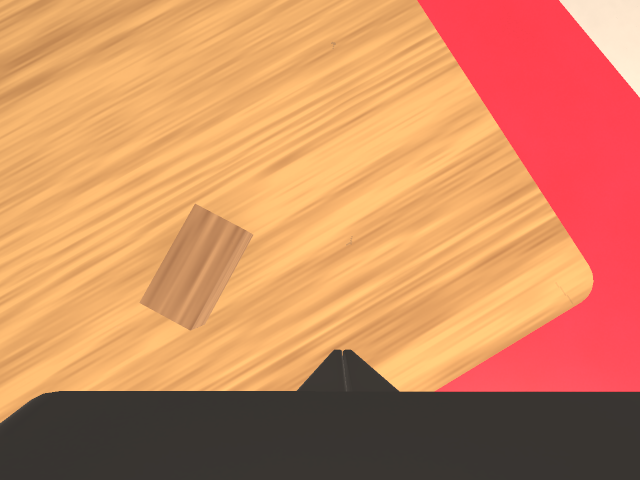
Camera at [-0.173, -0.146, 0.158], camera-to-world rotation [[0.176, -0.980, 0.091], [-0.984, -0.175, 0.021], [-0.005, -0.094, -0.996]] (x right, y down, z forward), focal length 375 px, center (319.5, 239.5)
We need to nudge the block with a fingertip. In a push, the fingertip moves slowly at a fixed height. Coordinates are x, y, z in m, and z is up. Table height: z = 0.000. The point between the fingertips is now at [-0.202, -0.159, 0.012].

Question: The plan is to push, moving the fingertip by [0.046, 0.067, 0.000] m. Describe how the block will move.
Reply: It slides, and turns counterclockwise by about 50° (seen from above).

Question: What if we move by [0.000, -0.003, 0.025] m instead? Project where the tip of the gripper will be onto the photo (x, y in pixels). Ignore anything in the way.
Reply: [355, 377]

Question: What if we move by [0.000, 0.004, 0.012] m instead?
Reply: [333, 362]
